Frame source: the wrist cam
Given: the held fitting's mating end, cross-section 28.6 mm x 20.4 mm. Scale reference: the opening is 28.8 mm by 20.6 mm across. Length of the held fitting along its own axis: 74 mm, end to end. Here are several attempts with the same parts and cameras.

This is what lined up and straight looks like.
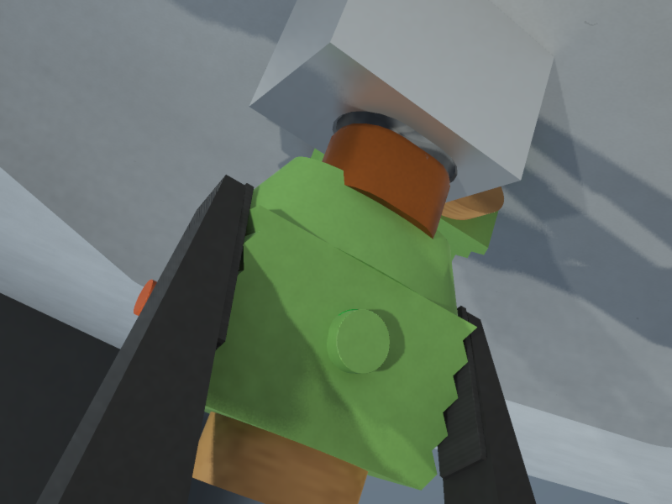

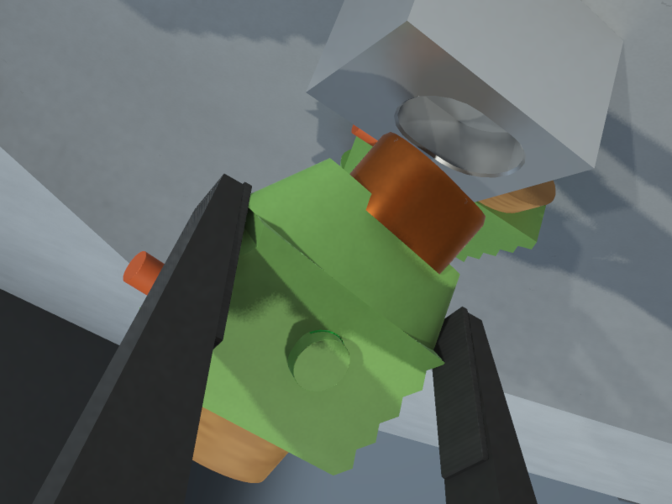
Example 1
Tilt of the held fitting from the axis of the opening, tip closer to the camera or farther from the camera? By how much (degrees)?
21 degrees closer

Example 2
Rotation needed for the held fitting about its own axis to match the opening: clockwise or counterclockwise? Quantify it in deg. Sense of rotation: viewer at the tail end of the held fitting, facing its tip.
8 degrees counterclockwise

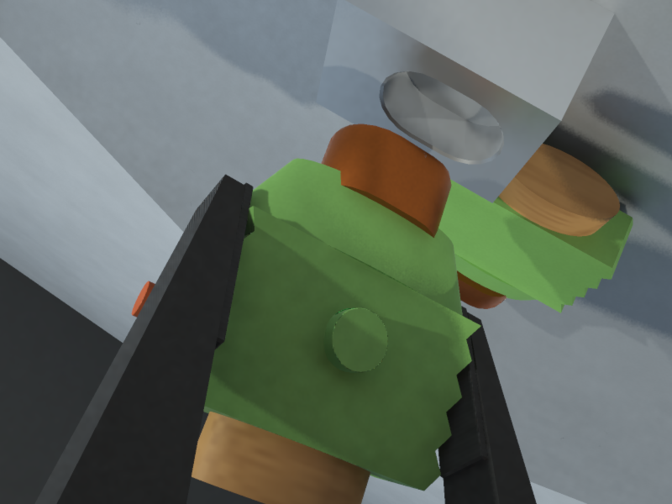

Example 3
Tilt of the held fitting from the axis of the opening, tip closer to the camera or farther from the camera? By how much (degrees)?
4 degrees closer

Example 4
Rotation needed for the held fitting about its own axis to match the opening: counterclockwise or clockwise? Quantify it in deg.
22 degrees counterclockwise

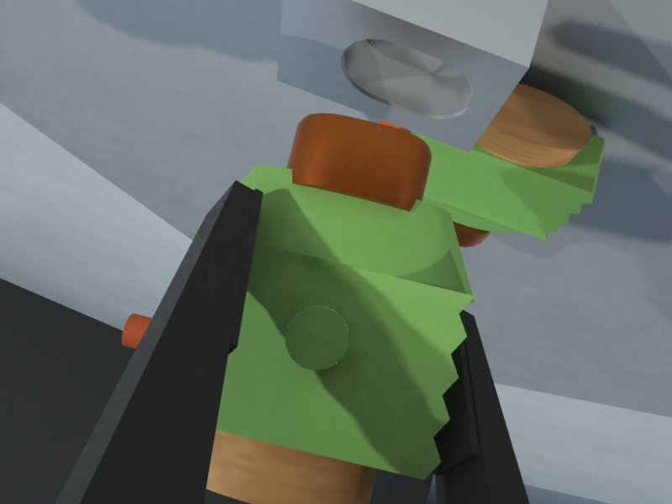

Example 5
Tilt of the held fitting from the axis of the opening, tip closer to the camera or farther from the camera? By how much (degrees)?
11 degrees closer

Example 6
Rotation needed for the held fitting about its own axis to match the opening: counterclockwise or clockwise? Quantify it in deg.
3 degrees clockwise

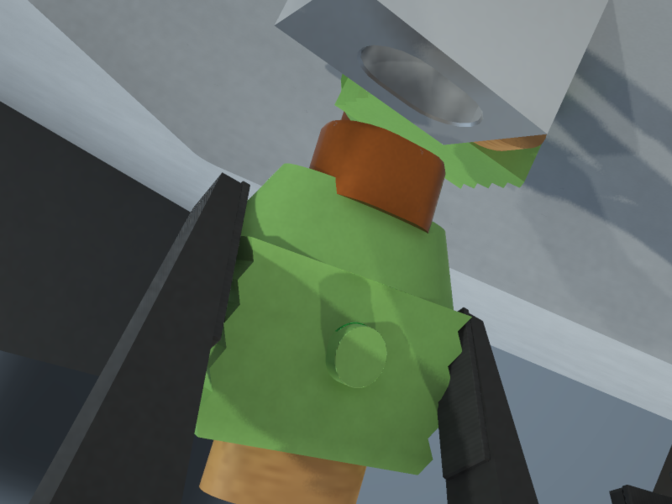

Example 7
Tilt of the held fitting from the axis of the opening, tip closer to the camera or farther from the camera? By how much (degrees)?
0 degrees

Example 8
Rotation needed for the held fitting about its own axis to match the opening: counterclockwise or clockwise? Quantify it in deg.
5 degrees counterclockwise

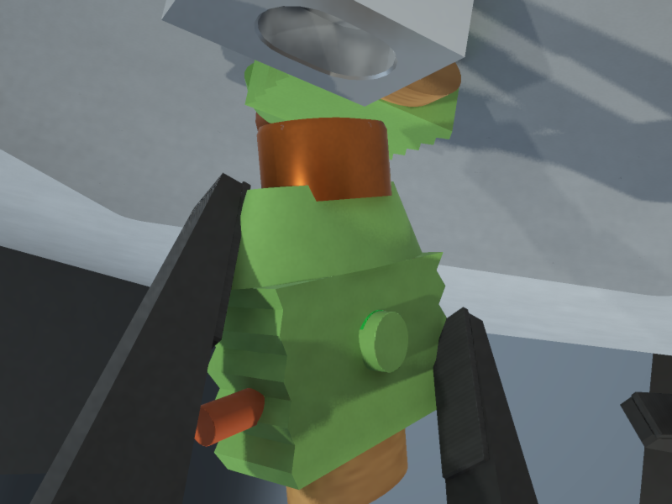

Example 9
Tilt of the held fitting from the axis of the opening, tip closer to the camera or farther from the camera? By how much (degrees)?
14 degrees closer

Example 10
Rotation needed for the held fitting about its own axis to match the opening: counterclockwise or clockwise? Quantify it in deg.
21 degrees counterclockwise

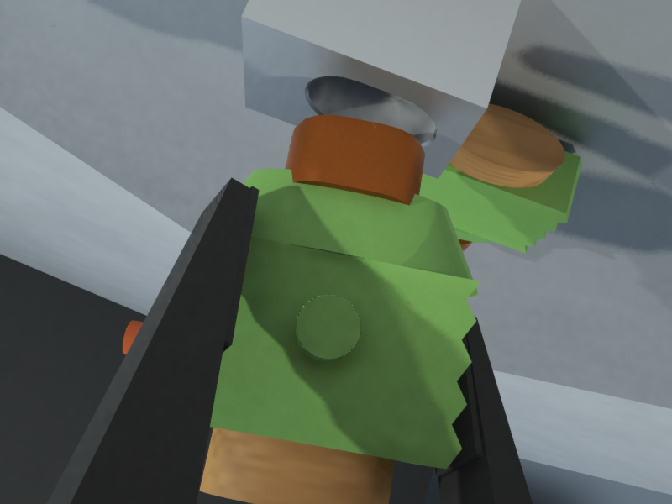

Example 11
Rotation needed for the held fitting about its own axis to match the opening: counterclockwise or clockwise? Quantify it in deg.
2 degrees clockwise

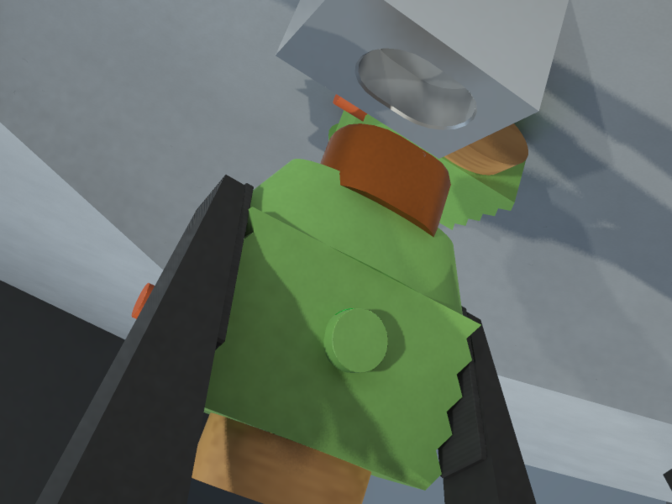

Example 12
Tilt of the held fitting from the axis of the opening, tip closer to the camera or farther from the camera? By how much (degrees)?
1 degree closer

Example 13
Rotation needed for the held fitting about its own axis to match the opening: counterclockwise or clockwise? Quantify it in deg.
0 degrees
